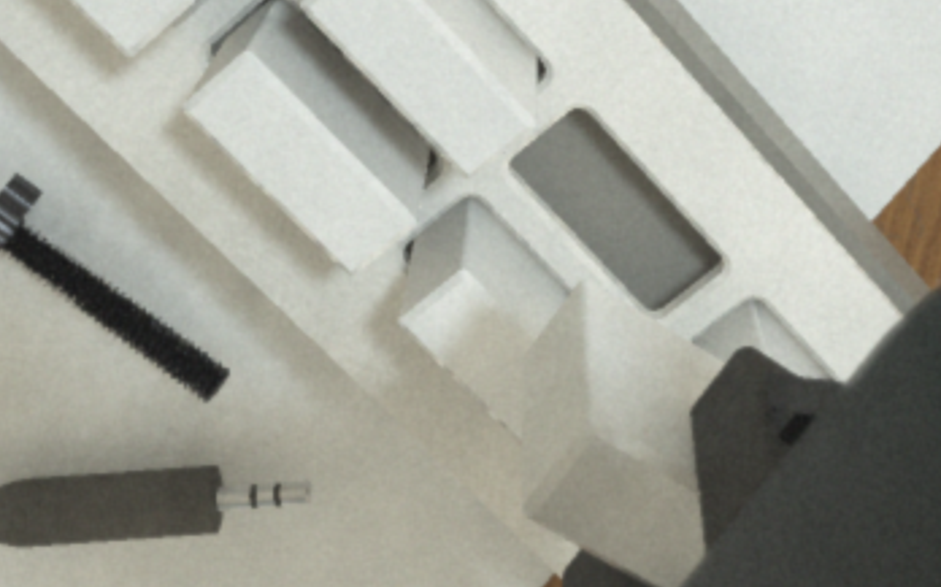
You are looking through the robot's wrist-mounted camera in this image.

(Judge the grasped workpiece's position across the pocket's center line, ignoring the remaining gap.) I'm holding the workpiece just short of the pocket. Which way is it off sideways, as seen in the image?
Right.

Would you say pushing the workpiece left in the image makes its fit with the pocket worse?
No

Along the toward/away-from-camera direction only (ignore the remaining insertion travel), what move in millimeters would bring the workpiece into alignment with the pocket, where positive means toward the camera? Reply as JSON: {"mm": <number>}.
{"mm": -3}

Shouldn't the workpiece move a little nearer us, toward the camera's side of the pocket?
No

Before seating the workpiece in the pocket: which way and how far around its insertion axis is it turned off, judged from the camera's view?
counterclockwise 15°

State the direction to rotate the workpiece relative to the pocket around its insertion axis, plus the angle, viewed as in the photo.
clockwise, 15°
